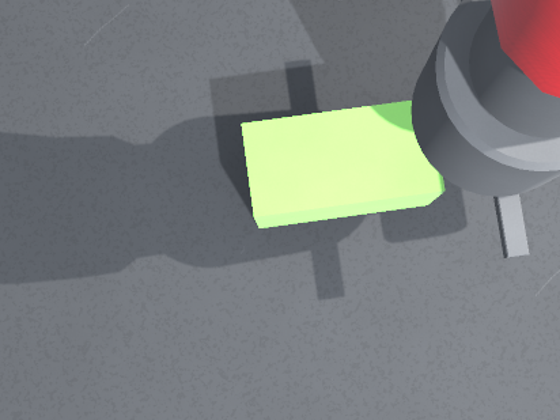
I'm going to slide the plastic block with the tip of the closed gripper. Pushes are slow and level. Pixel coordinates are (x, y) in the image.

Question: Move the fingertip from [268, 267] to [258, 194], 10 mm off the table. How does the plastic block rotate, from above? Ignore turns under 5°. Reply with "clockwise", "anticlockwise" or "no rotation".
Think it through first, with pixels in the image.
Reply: In the image, it goes mostly up.
The center of mass is at [339, 166]. Projected to the push's height, it's at [338, 171].
The push's line passes left of the center of mass.
Pushing up, left of the center of mass, turns it clockwise.
Answer: clockwise
